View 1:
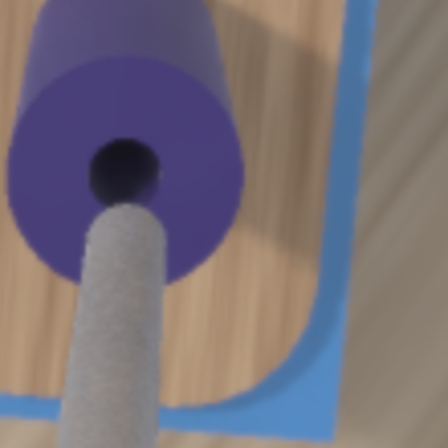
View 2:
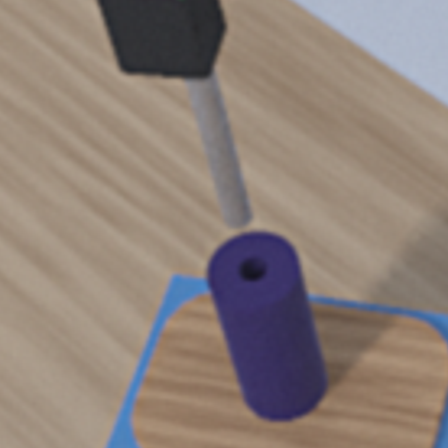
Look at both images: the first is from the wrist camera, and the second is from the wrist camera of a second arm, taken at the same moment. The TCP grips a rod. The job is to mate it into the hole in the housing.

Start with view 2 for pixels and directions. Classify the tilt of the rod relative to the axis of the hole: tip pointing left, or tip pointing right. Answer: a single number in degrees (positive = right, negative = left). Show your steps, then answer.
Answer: Tip at (238, 216)
30 mm back along its center line: (207, 101)
If it were straight, that would be at (204, 95)
The difference has a component of 1.0 px right
At about 6.89 px/mm, that's 1.0 / 6.89 = 0.1 mm
Its tail end leans asin(0.1 / 30) = 0° that way
Final answer: 0
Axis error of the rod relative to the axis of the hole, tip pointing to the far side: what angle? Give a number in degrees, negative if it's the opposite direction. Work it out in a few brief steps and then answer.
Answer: If it were straight, the rod would be seen about 38° from end-on
It's seen about 35° from end-on
Its tail end leans 38 - 35 = 3° to the near side, so its tip points to the far side
Final answer: 3
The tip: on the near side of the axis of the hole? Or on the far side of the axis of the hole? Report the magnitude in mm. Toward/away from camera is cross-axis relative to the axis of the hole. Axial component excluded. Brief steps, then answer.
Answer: View 2: tip at (238, 216), hole at (253, 269)
View 1: tip at (126, 243), hole at (125, 174)
Let g be the gap along the axis, d the offset away from view 2's camera, and s the offset to the right in view 2
s ≈ -0.1 mm
In view 2 it looks 8.7 mm out along the axis: 0.59 g + 0.81 d = 8.7
In view 1 it looks 0.1 mm across the axis (right is positive): 0.92 d + 0.4 s = 0.1
Solving: g = 14.5 mm, d = 0.2 mm
Final answer: far side, 0.2 mm
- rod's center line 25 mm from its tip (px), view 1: (108, 425)
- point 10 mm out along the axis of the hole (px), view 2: (243, 233)
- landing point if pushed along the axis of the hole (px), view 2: (252, 269)
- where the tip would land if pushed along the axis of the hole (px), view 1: (125, 173)
